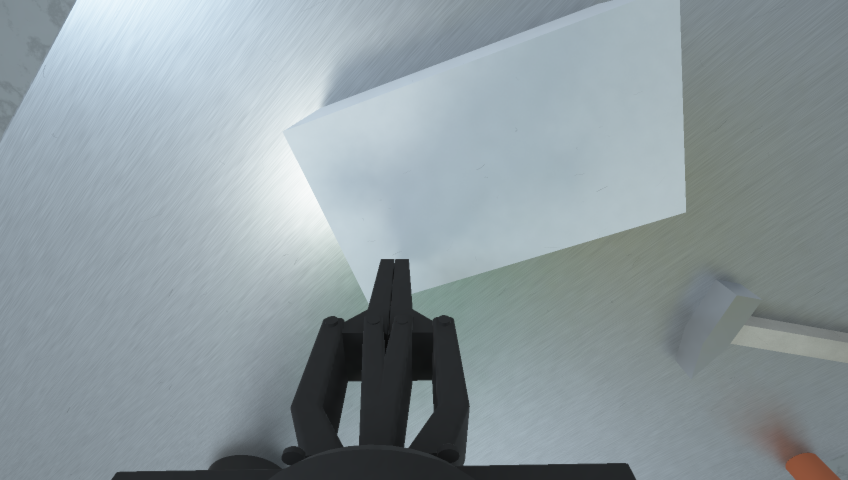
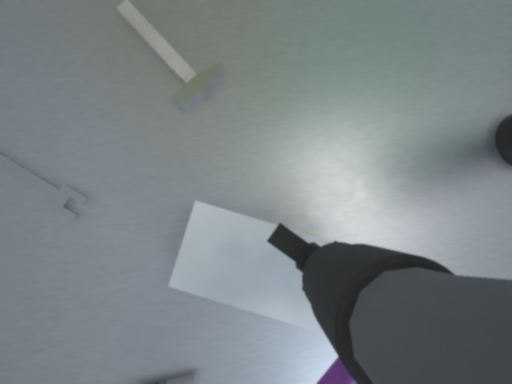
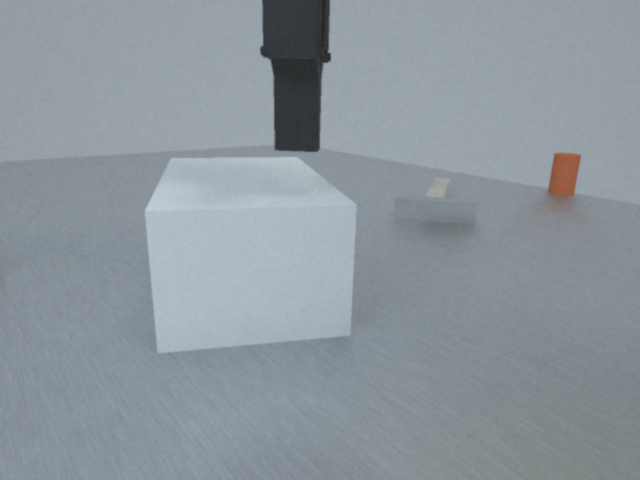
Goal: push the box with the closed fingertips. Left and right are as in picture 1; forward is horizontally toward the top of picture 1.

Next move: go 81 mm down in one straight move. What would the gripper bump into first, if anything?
The box
